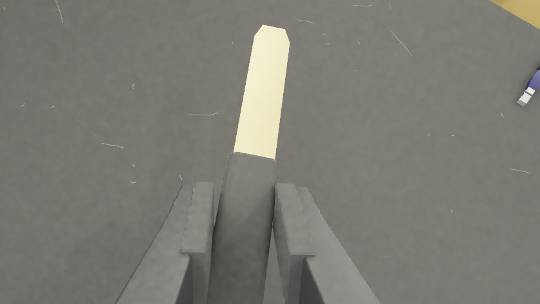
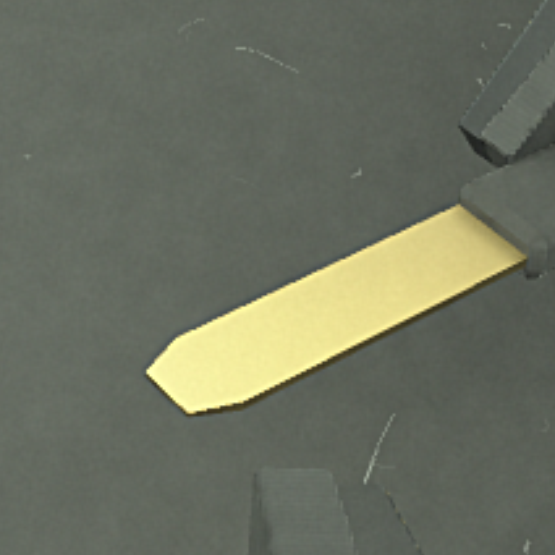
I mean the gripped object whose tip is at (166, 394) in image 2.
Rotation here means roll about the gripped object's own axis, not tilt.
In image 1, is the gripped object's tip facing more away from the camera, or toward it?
Away
